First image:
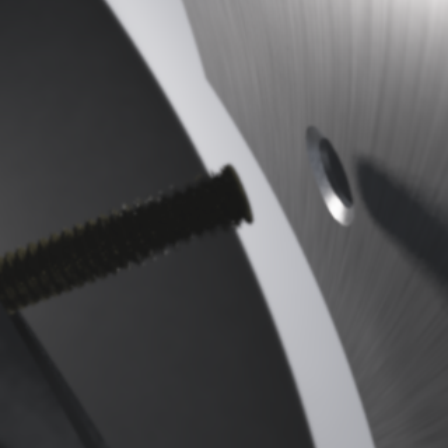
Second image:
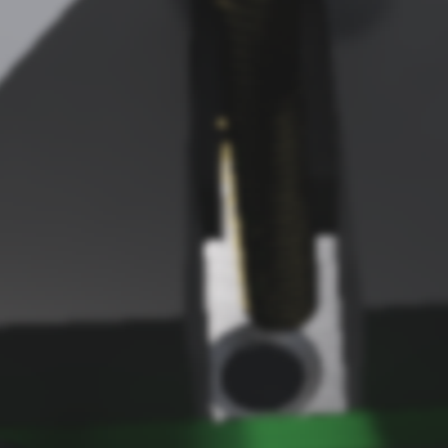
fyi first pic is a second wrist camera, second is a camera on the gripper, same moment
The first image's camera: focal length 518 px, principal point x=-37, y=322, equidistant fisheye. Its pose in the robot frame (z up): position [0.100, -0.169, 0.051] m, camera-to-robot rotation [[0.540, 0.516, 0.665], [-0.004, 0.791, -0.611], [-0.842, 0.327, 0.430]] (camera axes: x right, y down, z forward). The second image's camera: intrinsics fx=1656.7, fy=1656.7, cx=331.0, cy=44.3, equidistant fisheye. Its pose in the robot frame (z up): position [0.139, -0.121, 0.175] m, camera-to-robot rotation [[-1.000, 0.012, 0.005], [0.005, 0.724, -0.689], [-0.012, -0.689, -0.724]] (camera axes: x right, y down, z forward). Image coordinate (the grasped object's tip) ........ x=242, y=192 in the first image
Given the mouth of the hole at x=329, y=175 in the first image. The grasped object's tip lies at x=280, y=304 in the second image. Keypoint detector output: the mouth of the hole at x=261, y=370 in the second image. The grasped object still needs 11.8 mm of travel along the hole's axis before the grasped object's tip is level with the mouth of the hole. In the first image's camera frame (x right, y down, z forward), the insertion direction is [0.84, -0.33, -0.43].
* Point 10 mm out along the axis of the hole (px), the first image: x=259, y=203
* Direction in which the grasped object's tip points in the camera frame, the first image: [0.84, -0.31, -0.45]
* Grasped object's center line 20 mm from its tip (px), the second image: x=270, y=171
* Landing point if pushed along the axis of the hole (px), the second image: x=285, y=368
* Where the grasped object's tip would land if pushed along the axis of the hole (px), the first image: x=326, y=160

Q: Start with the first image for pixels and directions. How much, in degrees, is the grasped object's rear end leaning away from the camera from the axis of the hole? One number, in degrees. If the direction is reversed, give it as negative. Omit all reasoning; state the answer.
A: 1

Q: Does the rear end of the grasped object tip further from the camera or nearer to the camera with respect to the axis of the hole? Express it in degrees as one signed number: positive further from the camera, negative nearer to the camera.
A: 1

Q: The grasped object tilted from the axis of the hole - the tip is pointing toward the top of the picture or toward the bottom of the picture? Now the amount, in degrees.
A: 1° down

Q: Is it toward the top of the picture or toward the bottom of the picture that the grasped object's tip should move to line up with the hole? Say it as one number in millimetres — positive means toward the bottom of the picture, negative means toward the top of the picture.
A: 1.8

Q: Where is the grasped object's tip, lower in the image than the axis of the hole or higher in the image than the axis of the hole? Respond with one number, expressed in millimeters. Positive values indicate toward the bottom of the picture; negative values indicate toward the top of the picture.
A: -1.8

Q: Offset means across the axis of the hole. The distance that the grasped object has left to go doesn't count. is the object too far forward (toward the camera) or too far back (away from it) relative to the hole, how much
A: too far forward, 1.5 mm

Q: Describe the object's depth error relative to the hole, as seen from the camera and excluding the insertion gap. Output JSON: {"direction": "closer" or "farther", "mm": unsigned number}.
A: {"direction": "closer", "mm": 1.5}

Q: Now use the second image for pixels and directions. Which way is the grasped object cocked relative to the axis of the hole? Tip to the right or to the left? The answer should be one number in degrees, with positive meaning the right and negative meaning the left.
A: 1
